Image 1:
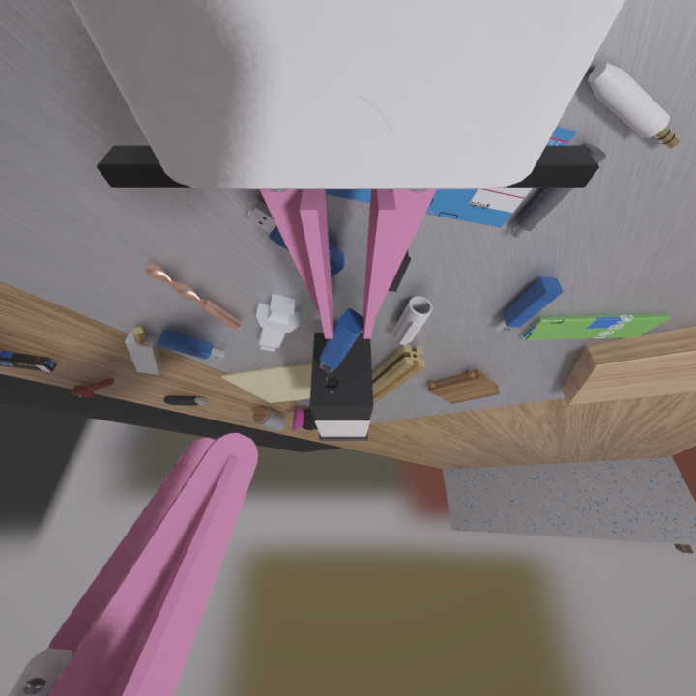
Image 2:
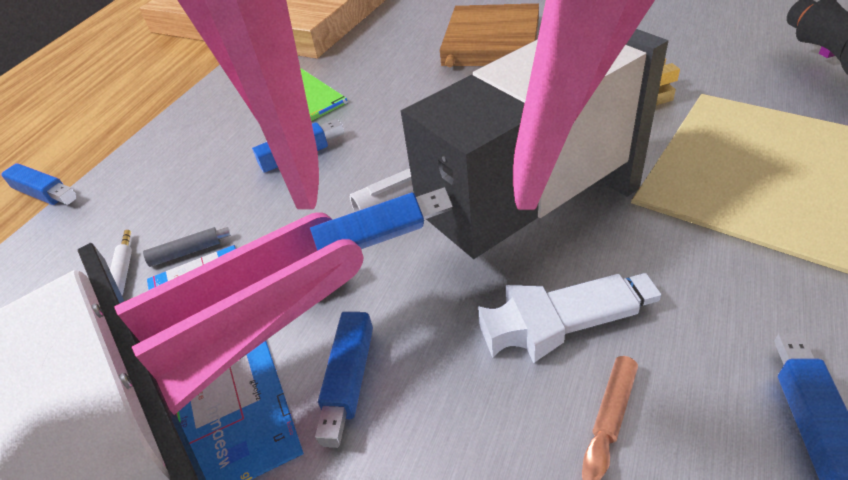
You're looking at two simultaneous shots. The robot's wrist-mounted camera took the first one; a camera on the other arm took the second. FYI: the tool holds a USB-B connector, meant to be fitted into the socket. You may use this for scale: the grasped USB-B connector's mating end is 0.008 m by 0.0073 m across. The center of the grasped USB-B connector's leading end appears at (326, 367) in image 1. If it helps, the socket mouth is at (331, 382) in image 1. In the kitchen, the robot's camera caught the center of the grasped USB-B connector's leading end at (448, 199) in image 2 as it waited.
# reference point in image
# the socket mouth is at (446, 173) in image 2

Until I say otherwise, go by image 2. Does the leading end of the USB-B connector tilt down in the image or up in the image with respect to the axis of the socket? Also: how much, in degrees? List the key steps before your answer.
Leading end at (448, 199)
50 mm back along its center line: (321, 243)
If it were straight, that would be at (335, 266)
The difference has a component of 26.5 px up in the image
At about 2.8 px/mm, that's 26.5 / 2.8 = 9.5 mm
Its rear end leans asin(9.5 / 50) = 11° that way, so its leading end points down in the image
Answer: Down, 11°

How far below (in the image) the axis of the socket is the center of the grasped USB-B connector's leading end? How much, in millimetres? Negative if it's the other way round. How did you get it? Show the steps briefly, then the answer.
Leading end at (448, 199), socket at (446, 173)
Gap along the axis ≈ 2.4 mm
Pushed straight in, it lands at (453, 196)
Its miss has a component of 23.9 px down in the image
Scale that way ≈ 2.67 px/mm
Offset = 23.9 / 2.67 = 9.0 mm
Answer: 9.0

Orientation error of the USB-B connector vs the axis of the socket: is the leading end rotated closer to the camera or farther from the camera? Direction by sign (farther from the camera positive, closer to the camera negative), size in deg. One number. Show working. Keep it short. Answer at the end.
If it were straight, the USB-B connector would be seen about 65° from end-on
It's seen about 79° from end-on
Its rear end leans 79 - 65 = 14° farther from the camera, so its leading end points closer to the camera
Answer: -14

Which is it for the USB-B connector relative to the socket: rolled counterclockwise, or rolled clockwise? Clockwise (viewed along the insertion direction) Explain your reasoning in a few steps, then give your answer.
Across its leading end, its midline runs from (444, 190) to (452, 209)
Matched to the socket, that would run from (444, 193) to (452, 206)
So it's rolled about 32° clockwise
Answer: Clockwise

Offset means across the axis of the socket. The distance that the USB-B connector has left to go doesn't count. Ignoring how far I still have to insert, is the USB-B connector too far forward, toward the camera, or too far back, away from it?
It's too far back.

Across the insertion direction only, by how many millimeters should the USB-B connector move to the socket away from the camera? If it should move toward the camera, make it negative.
-4.7 mm
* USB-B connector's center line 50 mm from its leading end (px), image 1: (351, 323)
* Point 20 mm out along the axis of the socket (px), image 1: (329, 369)
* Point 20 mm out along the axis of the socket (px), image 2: (402, 198)
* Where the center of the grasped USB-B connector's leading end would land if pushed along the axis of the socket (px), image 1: (327, 368)
